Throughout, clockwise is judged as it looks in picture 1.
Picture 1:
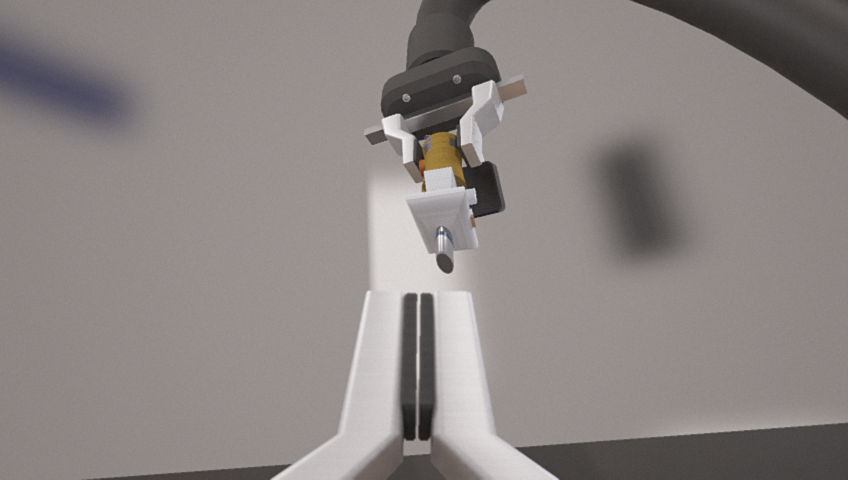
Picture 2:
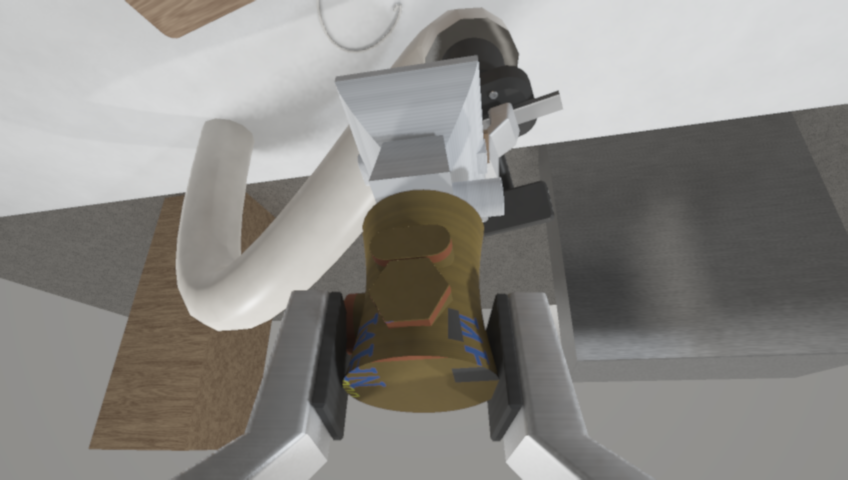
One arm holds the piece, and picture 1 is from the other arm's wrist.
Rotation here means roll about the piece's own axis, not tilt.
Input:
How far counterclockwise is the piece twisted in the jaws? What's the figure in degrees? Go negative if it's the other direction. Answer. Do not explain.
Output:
-10
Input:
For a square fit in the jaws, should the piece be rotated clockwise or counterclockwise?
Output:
Counterclockwise
